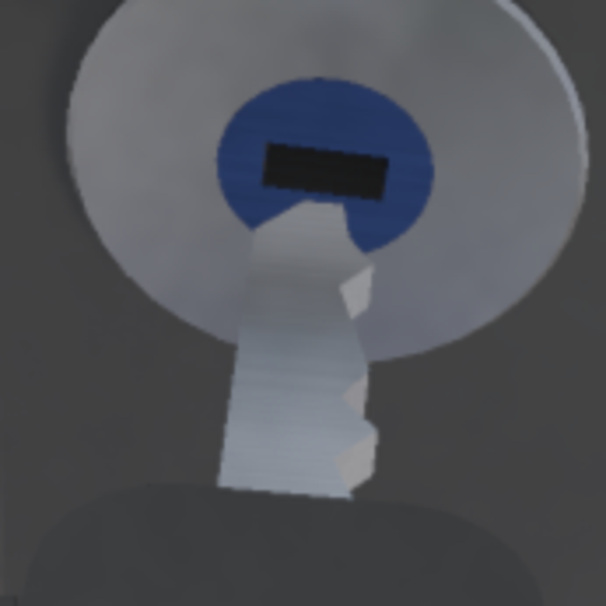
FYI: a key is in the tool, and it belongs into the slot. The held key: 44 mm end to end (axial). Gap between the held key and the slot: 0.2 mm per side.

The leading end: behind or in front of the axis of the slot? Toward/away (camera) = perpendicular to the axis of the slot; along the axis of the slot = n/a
In front
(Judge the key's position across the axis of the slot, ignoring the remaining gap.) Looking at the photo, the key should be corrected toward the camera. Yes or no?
No
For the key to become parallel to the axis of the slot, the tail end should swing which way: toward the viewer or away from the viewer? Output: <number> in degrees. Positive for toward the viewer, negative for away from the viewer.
-2
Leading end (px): [321, 224]
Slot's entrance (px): [324, 171]
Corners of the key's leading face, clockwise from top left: [304, 201], [342, 205], [338, 247], [300, 243]
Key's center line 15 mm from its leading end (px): [305, 404]
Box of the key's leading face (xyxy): [300, 201, 342, 247]
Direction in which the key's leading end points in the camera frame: [0.05, -0.63, 0.77]
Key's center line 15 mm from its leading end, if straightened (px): [297, 413]
